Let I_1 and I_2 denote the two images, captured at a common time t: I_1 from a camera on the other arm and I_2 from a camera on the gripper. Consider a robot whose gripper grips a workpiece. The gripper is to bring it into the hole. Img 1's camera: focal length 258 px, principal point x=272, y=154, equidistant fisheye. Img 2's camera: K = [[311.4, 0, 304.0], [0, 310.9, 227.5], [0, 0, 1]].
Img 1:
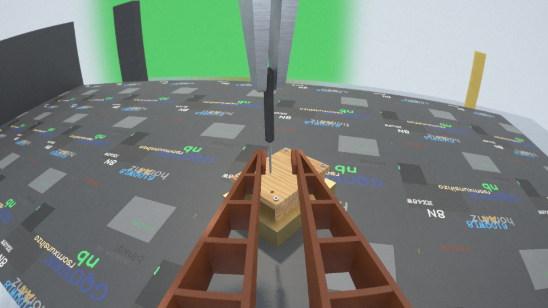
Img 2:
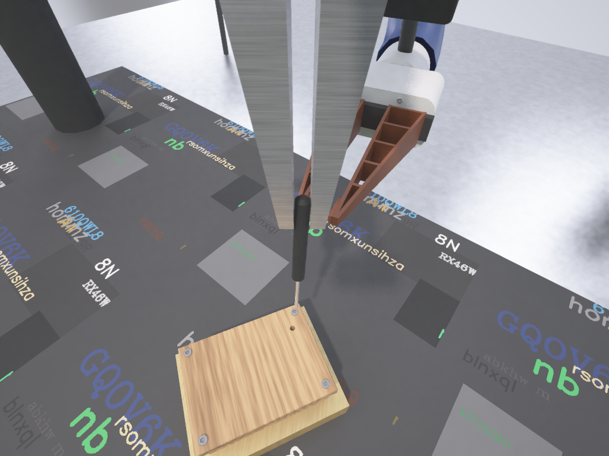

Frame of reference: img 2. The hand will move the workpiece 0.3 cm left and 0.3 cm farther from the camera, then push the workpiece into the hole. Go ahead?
Not yet. That move goes the wrong way. Tilt the workpiece's rear end 2° left and 4° closer to the camera, pivoting on its bottom. Move the workpiece 0.3 cm left and 0.3 cm closer to the camera. Then slide it straight in.
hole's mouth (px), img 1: x=272, y=191
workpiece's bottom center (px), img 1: x=270, y=174
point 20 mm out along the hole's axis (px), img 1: x=271, y=173
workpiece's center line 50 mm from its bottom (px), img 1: x=269, y=120
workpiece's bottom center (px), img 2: x=296, y=309
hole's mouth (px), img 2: x=292, y=327
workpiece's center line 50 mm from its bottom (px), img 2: x=299, y=257
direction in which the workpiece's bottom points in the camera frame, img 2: [-0.05, 0.70, 0.71]
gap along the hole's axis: 2.1 cm
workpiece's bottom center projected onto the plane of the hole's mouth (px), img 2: x=296, y=323
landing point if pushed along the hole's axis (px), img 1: x=270, y=194
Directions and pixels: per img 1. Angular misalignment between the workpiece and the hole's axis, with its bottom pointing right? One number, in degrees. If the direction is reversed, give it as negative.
0
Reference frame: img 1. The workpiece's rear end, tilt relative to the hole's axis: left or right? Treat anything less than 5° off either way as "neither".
neither
